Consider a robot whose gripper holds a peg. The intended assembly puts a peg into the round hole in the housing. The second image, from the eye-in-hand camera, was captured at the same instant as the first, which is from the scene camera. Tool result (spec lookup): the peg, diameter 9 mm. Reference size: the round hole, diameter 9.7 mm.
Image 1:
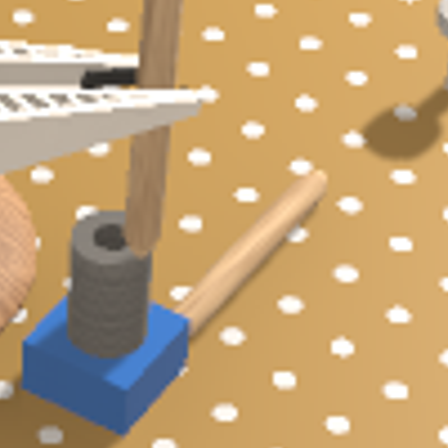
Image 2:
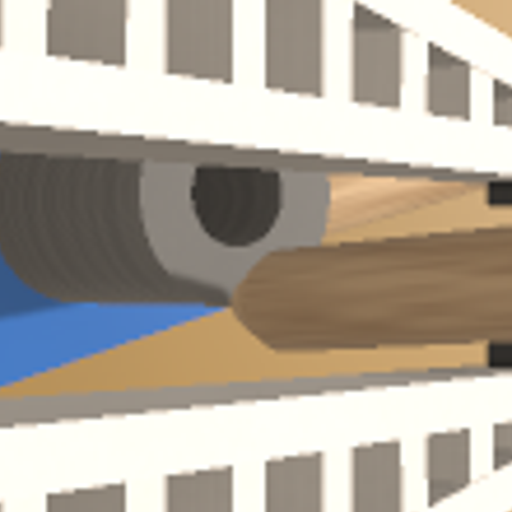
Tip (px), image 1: (140, 252)
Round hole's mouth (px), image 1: (112, 237)
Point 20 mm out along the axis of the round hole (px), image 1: (116, 174)
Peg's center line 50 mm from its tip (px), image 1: (156, 76)
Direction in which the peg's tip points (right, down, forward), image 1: [-0.04, 0.78, 0.63]
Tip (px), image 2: (248, 303)
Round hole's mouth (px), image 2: (237, 193)
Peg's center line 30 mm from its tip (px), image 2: (475, 286)
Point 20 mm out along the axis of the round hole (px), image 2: (365, 186)
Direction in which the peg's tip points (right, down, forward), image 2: [-0.77, 0.05, 0.64]
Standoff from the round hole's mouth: 1.9 mm
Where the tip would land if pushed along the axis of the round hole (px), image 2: (237, 303)
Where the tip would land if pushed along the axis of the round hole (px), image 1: (140, 258)
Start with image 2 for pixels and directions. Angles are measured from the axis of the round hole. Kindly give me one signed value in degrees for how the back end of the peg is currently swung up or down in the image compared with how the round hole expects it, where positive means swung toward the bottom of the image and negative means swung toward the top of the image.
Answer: -3°
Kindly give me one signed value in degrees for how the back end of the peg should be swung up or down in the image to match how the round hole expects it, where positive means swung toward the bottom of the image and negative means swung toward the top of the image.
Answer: +3°
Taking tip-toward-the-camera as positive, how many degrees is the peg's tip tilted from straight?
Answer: 5 degrees
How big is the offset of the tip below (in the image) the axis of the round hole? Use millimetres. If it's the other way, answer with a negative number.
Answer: 9.9
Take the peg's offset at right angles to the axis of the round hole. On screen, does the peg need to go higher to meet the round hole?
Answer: Yes
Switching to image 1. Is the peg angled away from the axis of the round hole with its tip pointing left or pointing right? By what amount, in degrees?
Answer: Left, 1°
